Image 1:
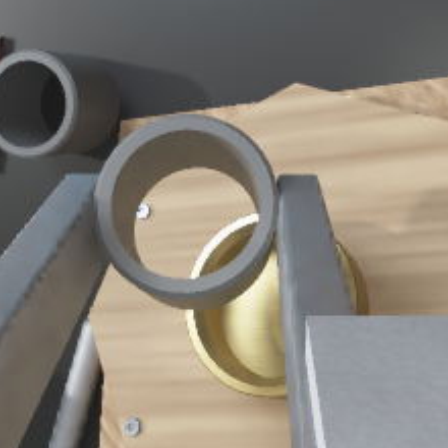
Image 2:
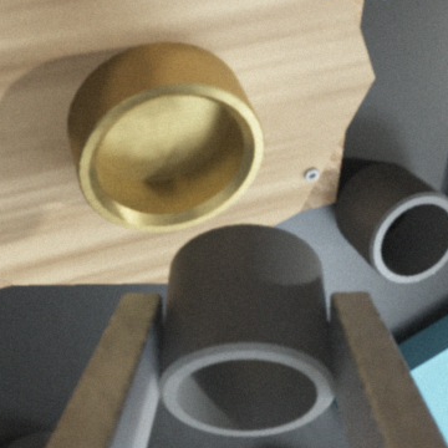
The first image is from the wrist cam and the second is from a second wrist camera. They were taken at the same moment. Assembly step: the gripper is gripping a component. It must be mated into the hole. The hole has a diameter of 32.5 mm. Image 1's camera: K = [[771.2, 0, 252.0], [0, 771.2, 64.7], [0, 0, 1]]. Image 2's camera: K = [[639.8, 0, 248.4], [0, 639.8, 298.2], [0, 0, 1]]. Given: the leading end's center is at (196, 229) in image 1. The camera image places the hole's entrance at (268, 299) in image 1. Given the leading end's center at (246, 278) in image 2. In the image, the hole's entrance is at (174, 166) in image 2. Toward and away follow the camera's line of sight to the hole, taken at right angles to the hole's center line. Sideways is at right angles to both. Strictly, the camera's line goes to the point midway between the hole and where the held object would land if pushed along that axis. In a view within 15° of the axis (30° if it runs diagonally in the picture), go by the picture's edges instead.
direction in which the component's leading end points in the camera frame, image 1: [0.00, 0.36, 0.93]
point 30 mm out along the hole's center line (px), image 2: (214, 272)
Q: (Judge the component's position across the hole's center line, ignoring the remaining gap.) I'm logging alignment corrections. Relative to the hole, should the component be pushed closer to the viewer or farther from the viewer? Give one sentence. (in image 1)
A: It should be pushed closer to the viewer.
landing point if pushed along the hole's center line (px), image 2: (211, 194)
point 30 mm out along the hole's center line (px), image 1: (224, 276)
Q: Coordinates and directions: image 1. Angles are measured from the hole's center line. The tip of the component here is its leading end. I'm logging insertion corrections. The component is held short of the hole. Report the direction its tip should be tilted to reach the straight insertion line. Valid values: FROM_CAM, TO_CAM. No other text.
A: TO_CAM
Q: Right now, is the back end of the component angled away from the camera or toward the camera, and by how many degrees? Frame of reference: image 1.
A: Toward the camera, 17 degrees
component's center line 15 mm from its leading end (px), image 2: (246, 337)
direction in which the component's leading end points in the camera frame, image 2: [-0.01, -0.78, 0.63]
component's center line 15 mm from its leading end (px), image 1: (191, 215)
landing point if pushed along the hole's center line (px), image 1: (236, 253)
